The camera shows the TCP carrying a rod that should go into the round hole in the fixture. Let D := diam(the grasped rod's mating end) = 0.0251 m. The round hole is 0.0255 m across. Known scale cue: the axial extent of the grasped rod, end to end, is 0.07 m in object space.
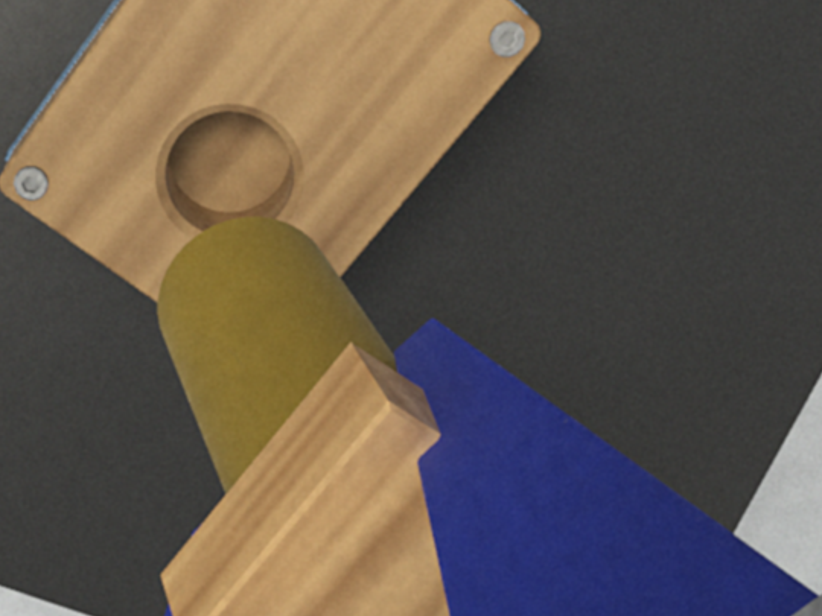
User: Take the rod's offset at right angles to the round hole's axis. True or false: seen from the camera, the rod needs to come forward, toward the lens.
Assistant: False
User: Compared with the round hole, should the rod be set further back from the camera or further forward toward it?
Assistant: Further back
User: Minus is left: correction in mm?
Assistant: -2 mm
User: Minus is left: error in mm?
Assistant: 2 mm
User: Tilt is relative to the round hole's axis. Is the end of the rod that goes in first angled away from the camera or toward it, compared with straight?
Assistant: toward
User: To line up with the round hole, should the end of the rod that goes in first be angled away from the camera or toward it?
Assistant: away
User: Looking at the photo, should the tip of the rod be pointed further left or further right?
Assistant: It should be pointed further right.
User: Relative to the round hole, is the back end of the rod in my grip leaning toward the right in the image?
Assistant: Yes
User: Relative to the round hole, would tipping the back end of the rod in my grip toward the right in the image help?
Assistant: No
